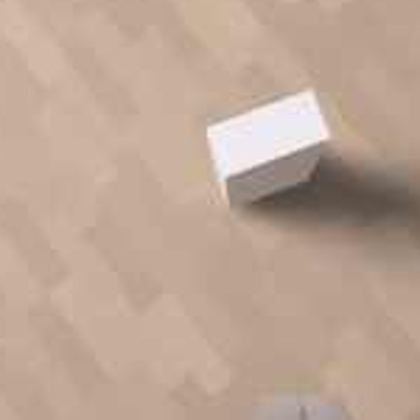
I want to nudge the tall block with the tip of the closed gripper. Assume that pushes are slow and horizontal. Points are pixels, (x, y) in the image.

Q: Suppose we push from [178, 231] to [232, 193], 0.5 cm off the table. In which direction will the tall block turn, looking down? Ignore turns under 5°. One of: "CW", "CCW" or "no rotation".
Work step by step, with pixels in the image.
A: In the image, it goes mostly right.
The center of mass is at [264, 158]. Projected to the push's height, it's at [261, 174].
The push's line passes through the center of mass.
Pushing right, through the center of mass, slides it with almost no turn.
Answer: no rotation
